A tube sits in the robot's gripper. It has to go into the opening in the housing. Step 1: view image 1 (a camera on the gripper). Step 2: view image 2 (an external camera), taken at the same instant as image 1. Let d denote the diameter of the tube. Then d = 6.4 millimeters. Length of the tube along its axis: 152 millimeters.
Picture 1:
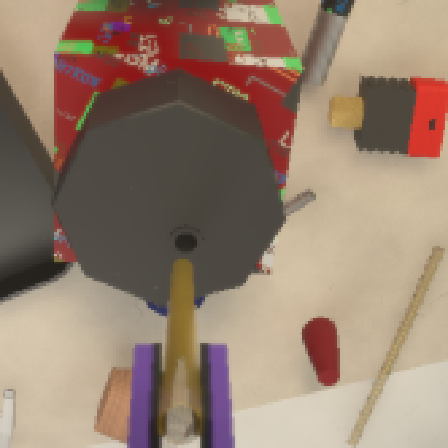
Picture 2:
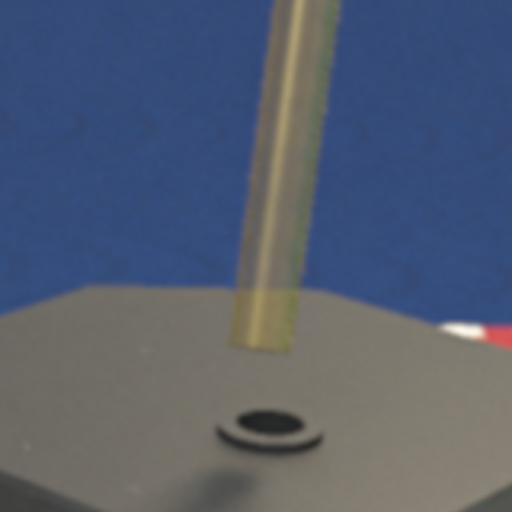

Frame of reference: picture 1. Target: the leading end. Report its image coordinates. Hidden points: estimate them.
(182, 268)

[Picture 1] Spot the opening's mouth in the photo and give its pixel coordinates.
(186, 242)

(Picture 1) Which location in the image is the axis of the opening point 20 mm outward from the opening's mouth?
(186, 275)

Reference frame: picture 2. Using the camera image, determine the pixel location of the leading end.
(259, 349)

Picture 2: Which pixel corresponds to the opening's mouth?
(270, 422)

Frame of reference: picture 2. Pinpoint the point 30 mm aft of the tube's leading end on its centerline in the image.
(300, 55)

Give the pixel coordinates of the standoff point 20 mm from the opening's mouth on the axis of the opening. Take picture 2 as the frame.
(285, 240)

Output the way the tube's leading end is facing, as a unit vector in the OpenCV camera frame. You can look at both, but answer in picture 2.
[-0.13, 0.99, 0.06]

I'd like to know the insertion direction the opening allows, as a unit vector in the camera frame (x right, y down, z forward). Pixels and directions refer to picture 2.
[-0.05, 0.89, 0.46]

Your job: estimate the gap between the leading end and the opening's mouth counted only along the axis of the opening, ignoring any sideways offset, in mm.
9.5 mm

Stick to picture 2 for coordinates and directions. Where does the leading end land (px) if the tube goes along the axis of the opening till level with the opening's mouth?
(252, 435)

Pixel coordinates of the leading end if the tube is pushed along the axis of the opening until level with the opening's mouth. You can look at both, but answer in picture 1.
(182, 253)

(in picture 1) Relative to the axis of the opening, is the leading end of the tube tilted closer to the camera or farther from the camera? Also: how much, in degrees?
farther, 24°

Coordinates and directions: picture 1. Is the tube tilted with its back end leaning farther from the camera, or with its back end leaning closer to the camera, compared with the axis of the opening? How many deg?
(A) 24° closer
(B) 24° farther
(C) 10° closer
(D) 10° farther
A

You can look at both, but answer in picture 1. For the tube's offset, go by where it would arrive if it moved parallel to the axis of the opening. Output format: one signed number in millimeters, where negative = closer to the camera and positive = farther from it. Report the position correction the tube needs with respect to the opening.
-4.0

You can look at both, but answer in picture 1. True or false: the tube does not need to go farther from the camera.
True

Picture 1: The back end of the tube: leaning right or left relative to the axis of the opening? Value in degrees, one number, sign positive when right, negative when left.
0

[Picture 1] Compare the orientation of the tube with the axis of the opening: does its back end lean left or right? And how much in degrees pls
0°

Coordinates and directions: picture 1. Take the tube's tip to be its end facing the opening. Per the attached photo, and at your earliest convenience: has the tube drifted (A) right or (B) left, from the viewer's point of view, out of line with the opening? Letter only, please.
B
